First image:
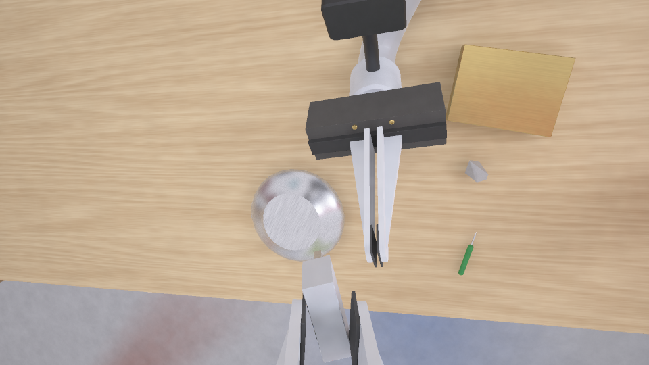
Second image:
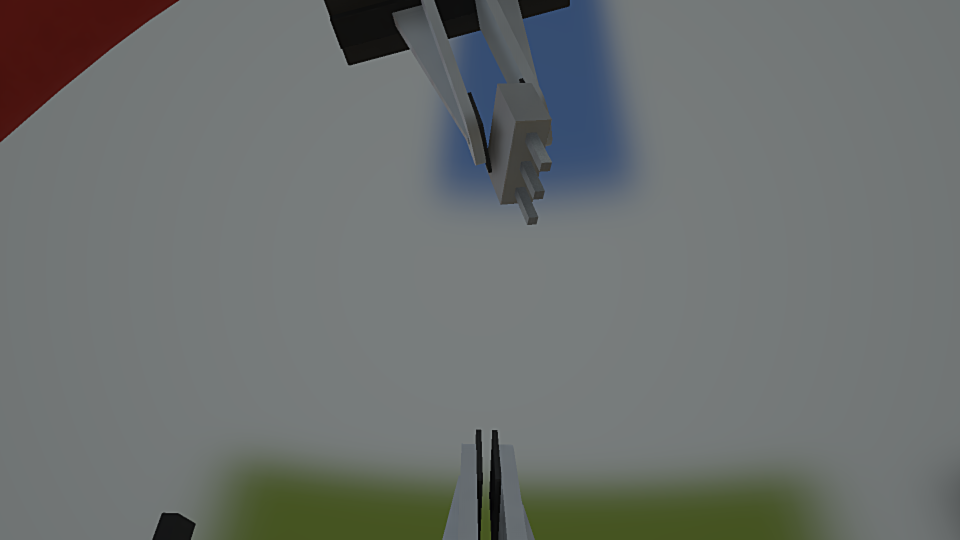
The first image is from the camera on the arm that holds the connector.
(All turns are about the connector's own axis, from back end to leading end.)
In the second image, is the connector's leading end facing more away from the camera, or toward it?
toward

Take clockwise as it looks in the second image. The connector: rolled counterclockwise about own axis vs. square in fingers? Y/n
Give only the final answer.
no
